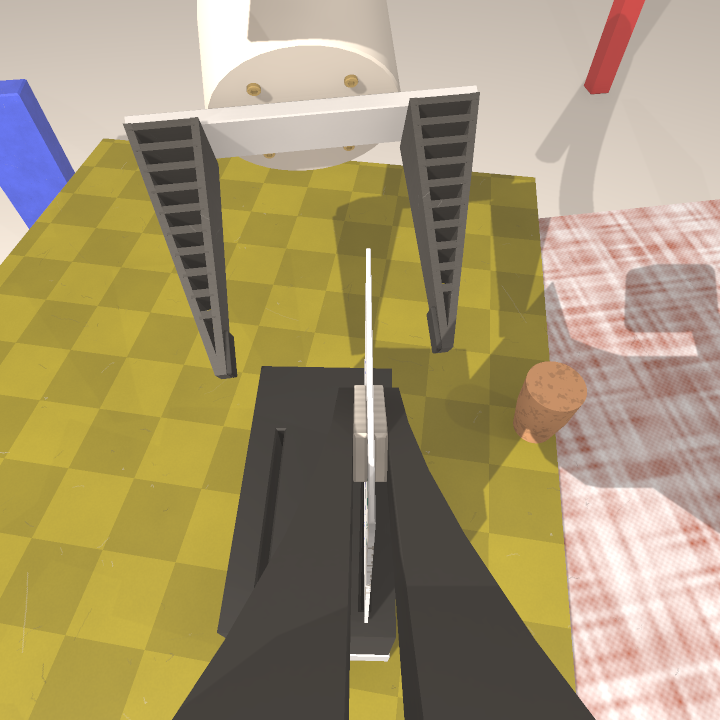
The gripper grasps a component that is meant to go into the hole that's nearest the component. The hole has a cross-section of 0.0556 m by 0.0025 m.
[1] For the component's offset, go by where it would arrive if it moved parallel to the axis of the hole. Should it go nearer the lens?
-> No
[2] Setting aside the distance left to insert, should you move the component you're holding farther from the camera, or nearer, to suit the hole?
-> Farther
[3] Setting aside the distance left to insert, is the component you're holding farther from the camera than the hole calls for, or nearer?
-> Nearer
